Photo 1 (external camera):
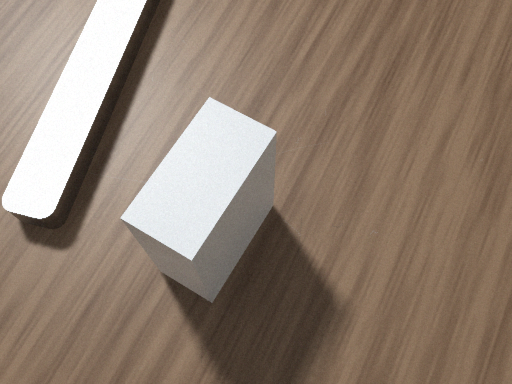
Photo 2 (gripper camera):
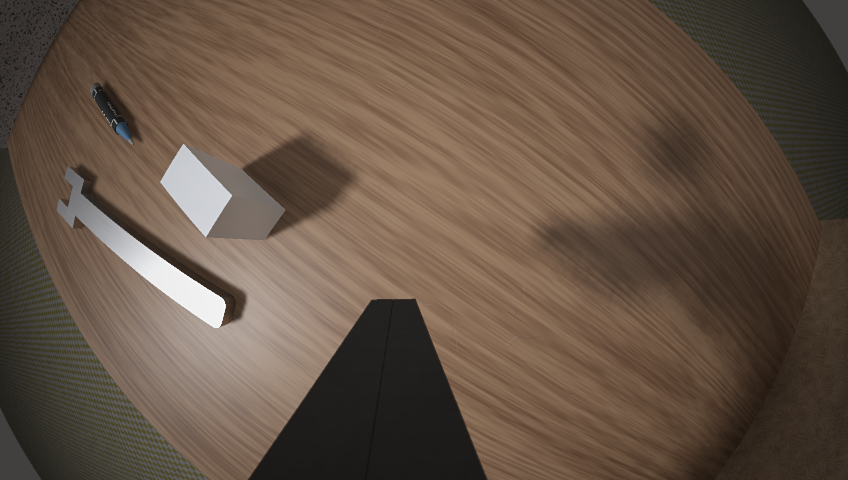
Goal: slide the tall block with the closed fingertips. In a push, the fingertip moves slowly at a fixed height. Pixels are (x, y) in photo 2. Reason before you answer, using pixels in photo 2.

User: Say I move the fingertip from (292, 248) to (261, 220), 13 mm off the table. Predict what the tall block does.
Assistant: Center of mass: (225, 196)
The line of the push goes through the center of mass.
That leaves almost no lever to turn it.
Answer: It slides along with almost no turn.
